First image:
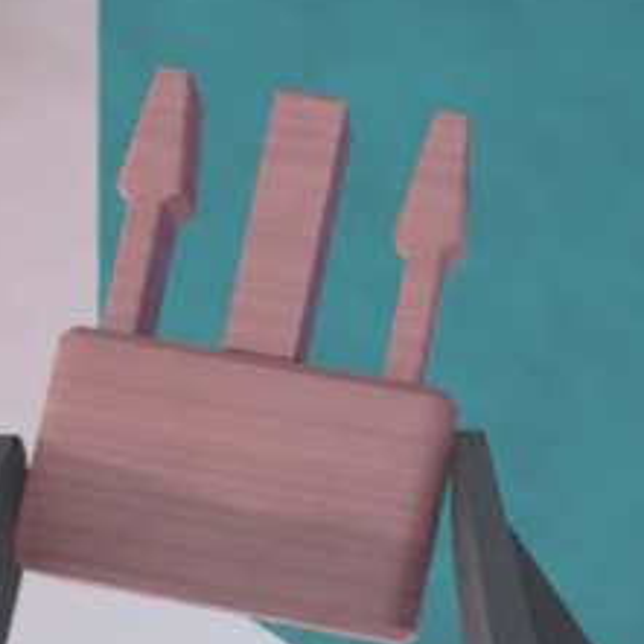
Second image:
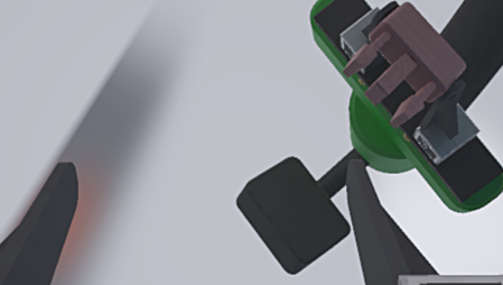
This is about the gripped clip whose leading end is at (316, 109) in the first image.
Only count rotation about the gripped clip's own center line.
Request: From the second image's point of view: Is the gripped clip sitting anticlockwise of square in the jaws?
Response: no
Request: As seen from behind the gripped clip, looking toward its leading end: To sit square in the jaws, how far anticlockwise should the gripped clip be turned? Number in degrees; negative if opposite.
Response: -5
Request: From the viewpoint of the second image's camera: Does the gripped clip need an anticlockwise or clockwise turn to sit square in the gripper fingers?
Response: anticlockwise
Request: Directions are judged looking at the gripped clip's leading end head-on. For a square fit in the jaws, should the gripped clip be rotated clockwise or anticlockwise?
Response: anticlockwise
